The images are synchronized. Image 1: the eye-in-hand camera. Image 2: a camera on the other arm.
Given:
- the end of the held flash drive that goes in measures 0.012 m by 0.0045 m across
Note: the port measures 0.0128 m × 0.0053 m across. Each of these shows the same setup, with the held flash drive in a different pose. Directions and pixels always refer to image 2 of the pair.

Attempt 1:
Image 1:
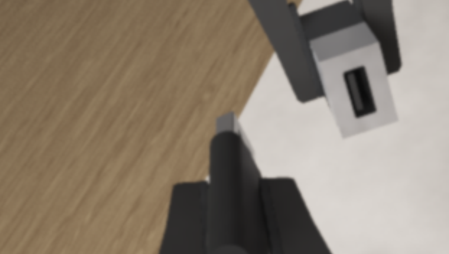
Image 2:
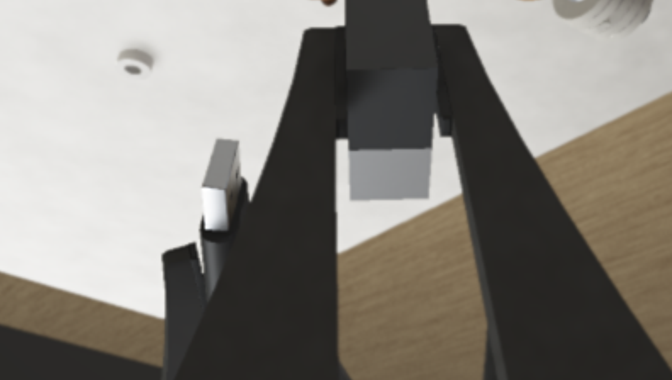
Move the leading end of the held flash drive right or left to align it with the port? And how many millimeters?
Right, 30.1 mm
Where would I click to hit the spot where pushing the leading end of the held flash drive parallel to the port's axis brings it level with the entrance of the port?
(220, 158)
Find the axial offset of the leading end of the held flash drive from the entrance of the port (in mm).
1.1 mm

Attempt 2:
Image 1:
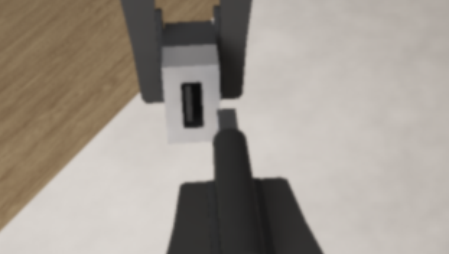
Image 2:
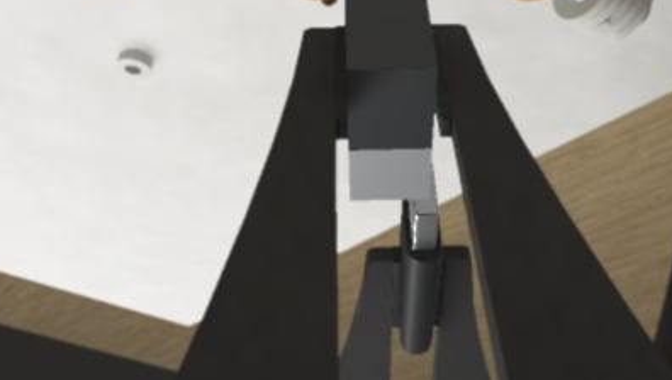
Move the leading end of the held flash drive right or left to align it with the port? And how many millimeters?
Left, 7.5 mm
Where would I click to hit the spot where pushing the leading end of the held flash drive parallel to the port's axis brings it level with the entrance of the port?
(427, 147)
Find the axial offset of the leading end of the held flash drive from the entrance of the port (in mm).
11.6 mm

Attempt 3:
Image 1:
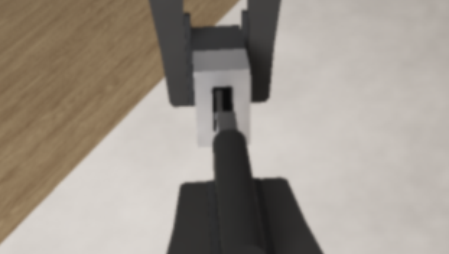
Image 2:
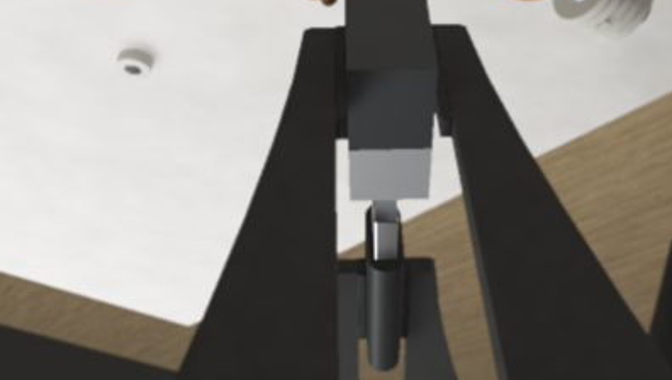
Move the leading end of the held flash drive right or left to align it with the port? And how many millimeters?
0.0 mm
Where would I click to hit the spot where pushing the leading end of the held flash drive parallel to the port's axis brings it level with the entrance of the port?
(385, 152)
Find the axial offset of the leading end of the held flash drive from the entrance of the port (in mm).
12.5 mm
